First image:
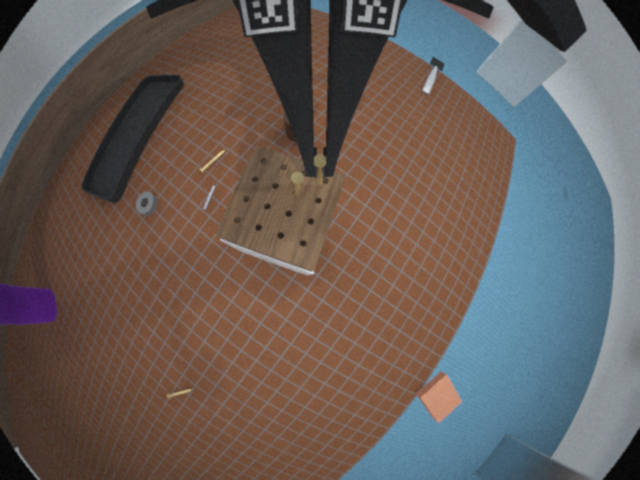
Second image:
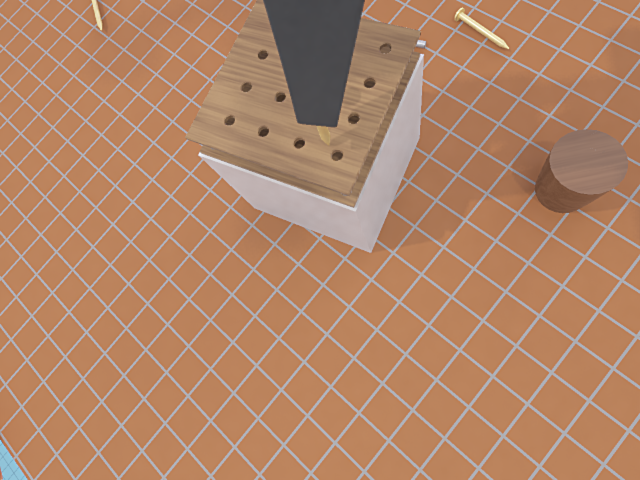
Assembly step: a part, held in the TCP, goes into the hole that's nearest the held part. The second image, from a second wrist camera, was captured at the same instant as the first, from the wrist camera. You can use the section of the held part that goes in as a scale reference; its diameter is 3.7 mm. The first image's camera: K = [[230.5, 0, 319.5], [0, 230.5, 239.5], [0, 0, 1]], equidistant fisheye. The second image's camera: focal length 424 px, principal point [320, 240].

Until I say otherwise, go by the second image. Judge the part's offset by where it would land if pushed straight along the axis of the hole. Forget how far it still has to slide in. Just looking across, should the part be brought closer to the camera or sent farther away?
closer

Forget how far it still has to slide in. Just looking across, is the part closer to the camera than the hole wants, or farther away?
farther away

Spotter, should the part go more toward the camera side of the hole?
Yes

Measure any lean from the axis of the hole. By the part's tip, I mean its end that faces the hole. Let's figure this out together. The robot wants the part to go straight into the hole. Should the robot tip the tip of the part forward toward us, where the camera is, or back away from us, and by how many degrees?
Back away from us, 7 degrees.

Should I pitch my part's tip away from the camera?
Yes.

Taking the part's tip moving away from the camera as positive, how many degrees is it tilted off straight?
-7°

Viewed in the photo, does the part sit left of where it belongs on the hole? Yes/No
Yes

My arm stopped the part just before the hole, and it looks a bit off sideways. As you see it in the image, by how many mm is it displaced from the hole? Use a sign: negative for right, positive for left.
+1.6 mm
